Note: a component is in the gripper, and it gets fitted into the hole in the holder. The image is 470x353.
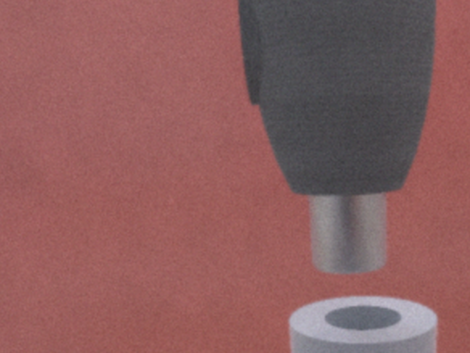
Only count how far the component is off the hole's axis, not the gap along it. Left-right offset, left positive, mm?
1.8 mm
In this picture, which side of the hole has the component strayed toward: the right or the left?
It has strayed toward the left.
